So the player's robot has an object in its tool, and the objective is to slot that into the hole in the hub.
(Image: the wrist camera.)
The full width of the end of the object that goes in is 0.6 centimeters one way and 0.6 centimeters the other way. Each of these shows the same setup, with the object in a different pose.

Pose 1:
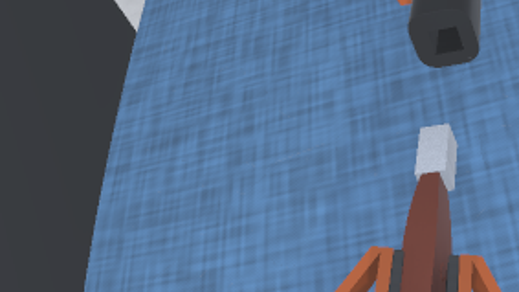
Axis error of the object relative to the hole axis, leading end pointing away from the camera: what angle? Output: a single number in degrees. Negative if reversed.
-1

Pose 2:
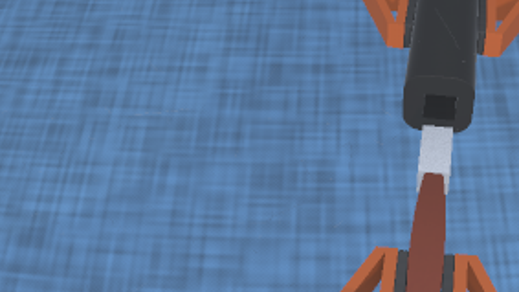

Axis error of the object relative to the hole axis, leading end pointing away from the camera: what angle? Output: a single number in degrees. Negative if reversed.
0

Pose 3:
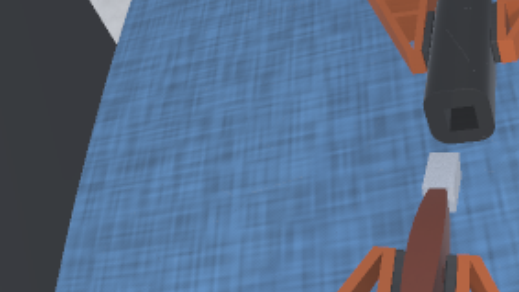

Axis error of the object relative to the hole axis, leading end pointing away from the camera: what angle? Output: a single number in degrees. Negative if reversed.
+11

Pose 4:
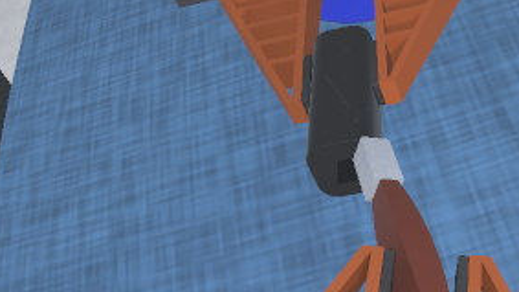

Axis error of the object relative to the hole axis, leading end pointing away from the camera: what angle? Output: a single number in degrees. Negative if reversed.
+3
